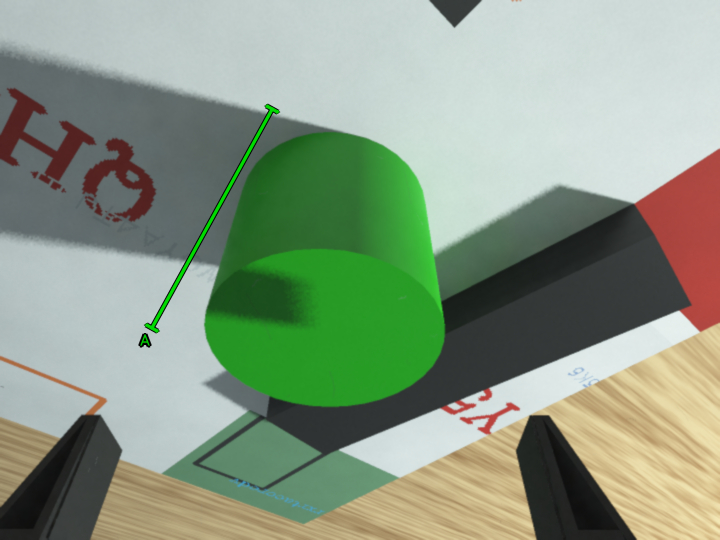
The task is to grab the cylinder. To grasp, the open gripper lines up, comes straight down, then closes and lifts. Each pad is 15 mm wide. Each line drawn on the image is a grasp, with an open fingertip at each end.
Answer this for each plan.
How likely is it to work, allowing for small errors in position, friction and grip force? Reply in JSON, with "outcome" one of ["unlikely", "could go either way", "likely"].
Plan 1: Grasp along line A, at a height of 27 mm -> {"outcome": "unlikely"}
